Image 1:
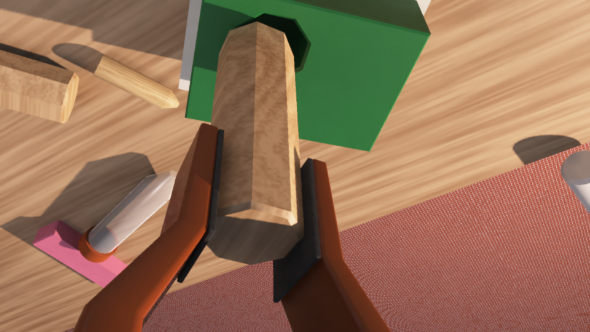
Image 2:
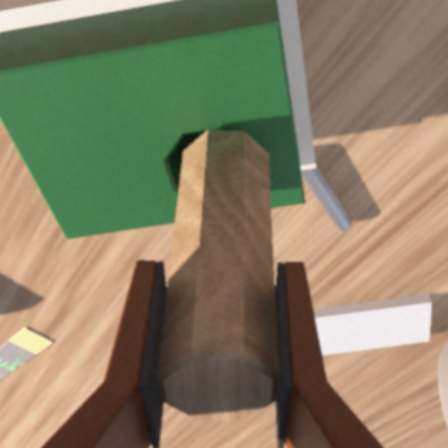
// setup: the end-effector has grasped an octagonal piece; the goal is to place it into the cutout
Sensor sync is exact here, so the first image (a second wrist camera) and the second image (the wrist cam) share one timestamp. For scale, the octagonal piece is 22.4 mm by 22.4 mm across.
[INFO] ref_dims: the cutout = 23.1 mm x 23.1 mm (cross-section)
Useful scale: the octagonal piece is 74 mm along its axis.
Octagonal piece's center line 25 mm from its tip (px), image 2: x=224, y=223
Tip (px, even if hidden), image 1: x=256, y=52
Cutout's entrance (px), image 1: x=270, y=49
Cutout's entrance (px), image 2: x=212, y=168
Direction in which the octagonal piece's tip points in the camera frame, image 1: [-0.03, -0.73, 0.69]
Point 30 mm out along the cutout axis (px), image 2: x=210, y=243
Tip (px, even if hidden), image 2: x=226, y=164
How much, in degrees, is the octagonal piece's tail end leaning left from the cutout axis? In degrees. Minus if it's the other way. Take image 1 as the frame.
-1
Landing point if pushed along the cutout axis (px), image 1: x=256, y=50
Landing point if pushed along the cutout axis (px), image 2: x=226, y=161
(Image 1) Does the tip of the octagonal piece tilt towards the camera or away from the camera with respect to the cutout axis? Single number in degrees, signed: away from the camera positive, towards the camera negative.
-1
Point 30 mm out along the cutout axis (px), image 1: x=269, y=105
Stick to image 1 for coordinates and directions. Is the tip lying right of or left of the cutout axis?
Left
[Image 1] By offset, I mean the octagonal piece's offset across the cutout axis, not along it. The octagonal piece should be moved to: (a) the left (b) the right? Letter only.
b
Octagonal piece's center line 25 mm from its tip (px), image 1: x=255, y=101
